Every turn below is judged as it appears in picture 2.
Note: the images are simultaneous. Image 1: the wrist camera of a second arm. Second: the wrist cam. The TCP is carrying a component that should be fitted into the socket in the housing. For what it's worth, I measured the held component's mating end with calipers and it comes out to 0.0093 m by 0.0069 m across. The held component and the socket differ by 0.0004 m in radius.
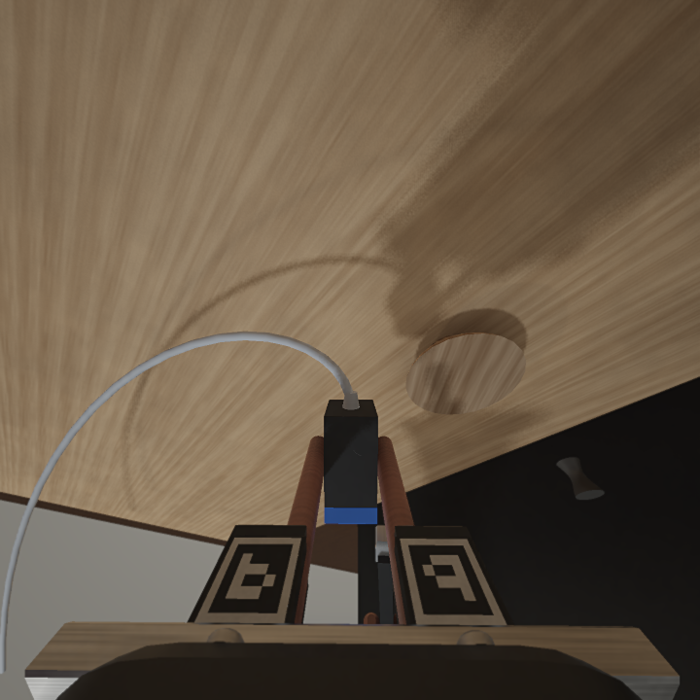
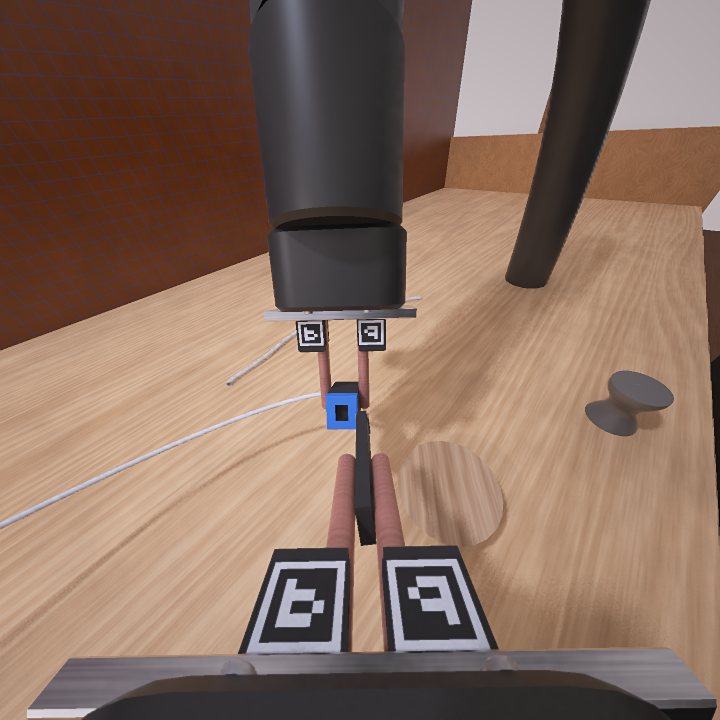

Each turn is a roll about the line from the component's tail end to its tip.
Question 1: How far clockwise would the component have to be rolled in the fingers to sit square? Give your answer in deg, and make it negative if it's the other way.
+6
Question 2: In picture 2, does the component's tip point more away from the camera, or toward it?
away
